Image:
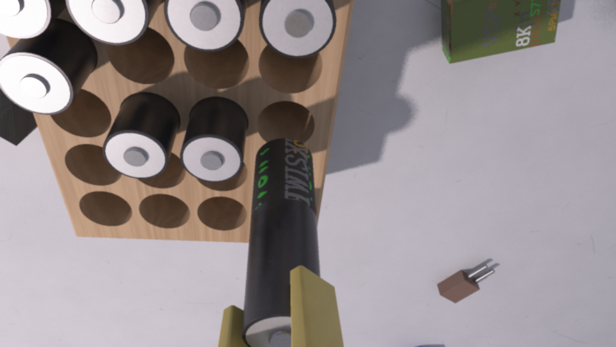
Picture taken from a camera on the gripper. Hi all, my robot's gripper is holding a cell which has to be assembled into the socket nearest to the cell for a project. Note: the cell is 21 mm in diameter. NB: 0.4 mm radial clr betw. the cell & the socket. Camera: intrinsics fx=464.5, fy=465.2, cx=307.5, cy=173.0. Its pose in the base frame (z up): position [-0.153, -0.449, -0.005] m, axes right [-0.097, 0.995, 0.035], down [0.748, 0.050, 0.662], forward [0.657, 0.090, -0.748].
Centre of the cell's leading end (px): (284, 160)
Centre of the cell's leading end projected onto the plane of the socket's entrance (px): (284, 140)
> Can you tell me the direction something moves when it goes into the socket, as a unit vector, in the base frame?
[0.00, 0.00, -1.00]
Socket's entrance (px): (285, 125)
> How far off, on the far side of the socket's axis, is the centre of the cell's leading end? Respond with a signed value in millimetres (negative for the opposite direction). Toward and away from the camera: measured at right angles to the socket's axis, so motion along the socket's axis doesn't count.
7.2
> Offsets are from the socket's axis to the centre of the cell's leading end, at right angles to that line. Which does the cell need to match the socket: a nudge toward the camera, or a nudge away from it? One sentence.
It needs a nudge toward the camera.
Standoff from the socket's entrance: 11.7 mm
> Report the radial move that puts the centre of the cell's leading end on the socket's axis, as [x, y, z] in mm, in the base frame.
[-7.3, 0.1, 0.0]
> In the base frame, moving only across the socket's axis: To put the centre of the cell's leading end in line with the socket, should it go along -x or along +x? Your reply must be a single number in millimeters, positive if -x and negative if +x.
7.3
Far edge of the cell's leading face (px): (284, 181)
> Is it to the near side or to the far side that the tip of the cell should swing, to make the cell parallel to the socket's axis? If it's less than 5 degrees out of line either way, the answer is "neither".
neither
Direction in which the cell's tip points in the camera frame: [-0.03, -0.66, 0.75]
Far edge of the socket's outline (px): (285, 148)
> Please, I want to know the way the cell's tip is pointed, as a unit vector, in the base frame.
[0.00, 0.00, -1.00]
